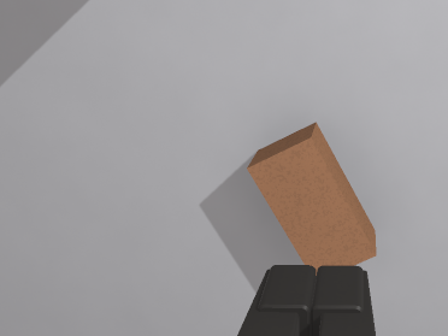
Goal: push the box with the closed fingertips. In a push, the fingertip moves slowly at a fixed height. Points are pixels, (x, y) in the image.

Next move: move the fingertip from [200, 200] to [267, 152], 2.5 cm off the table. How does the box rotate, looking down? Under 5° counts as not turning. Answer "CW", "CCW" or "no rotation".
CW
